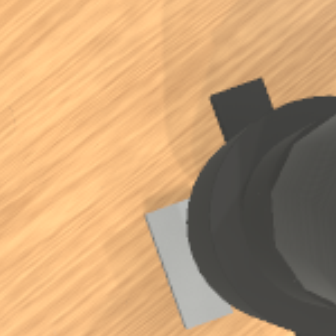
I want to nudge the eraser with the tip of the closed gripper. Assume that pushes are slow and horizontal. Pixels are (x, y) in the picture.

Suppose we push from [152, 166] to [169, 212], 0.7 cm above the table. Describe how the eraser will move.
It slides along with almost no turn.
